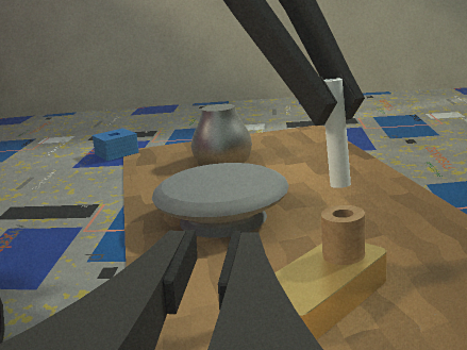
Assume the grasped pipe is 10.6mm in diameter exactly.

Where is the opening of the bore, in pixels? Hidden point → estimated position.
x=342, y=213
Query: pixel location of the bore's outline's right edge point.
x=353, y=213
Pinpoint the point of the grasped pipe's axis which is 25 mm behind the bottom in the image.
x=336, y=137
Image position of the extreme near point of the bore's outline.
x=343, y=217
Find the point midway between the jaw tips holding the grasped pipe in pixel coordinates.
x=340, y=111
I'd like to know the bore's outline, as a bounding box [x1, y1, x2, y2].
[332, 209, 353, 217]
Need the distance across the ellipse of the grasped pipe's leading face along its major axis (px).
21
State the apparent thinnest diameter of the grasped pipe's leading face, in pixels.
6
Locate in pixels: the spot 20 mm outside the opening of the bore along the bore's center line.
x=342, y=177
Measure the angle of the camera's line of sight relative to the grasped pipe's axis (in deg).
74.1
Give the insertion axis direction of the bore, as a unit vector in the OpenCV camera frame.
[0.06, 0.97, 0.25]
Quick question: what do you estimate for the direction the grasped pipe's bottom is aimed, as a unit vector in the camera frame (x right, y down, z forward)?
[0.10, 0.98, 0.17]
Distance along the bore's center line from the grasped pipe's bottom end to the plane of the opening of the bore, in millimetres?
15.4 mm
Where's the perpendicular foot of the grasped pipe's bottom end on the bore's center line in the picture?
x=342, y=185
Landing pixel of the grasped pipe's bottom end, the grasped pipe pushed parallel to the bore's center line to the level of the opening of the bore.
x=341, y=212
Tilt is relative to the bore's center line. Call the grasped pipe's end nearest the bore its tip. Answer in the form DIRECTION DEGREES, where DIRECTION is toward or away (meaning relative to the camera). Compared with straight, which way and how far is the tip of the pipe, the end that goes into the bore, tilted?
toward 4.4
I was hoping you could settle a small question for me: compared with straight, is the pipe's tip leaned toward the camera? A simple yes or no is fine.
Yes
